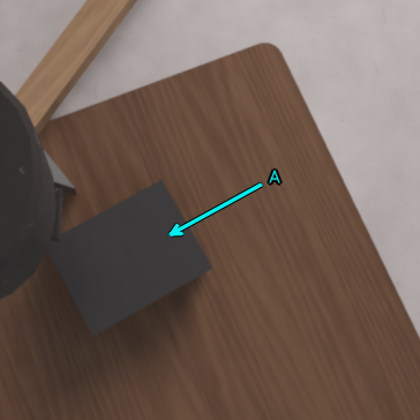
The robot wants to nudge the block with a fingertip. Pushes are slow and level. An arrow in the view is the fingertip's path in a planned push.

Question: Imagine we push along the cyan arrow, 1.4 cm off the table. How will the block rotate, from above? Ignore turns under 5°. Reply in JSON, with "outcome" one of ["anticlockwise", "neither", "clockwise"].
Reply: {"outcome": "neither"}
